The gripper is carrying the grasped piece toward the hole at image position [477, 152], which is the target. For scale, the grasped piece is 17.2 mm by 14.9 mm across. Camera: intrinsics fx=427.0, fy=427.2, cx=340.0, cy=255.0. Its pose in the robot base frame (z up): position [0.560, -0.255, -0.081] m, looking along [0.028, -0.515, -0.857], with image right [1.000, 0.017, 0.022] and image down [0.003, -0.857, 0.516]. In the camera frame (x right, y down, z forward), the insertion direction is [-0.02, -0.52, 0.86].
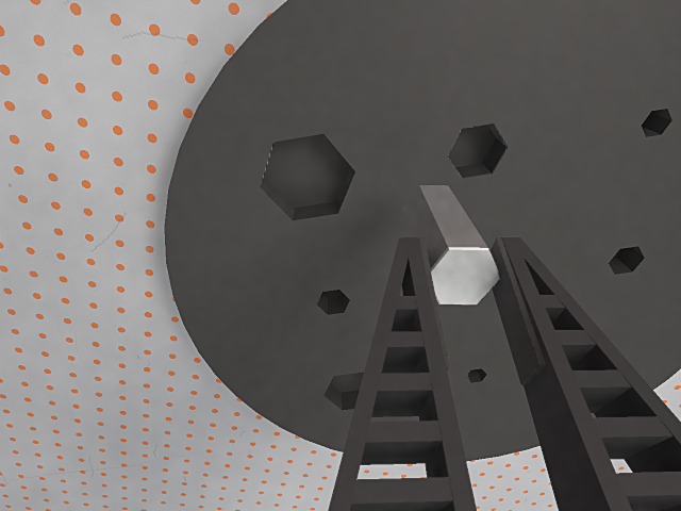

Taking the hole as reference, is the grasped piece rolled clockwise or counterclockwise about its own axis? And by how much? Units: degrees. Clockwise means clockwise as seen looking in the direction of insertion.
clockwise, 10°
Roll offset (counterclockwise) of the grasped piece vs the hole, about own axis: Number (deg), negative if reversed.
-10
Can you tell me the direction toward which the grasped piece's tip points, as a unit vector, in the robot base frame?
[0.03, -0.04, -1.00]
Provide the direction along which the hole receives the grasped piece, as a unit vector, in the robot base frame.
[0.00, 0.00, -1.00]
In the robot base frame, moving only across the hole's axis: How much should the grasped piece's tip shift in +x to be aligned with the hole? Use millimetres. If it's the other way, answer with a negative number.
19
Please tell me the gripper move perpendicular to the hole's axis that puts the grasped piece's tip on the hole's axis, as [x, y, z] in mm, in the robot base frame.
[19.4, 10.3, 0.0]
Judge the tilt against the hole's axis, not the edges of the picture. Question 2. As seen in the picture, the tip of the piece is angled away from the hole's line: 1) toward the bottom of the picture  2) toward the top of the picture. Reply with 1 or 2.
1
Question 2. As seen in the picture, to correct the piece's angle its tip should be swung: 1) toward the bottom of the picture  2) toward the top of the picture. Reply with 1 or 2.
2
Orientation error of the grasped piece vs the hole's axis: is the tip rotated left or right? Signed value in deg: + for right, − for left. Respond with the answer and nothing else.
1
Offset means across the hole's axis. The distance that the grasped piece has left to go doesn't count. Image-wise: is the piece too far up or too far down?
Too far down
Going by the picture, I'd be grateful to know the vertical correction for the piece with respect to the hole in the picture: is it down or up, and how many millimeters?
Up, 10 mm
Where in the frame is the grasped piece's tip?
[430, 208]
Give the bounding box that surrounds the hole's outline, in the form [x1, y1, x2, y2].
[449, 124, 505, 177]
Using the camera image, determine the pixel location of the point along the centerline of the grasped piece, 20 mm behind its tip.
[444, 237]
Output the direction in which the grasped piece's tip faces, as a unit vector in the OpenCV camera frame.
[0.00, -0.48, 0.88]
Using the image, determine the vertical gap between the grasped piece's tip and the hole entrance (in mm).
23 mm
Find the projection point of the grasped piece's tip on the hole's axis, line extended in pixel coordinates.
[500, 176]
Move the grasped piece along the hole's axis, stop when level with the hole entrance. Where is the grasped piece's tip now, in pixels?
[417, 180]
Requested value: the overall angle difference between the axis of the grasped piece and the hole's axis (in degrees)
3°
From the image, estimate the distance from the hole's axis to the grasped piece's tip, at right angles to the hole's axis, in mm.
22 mm
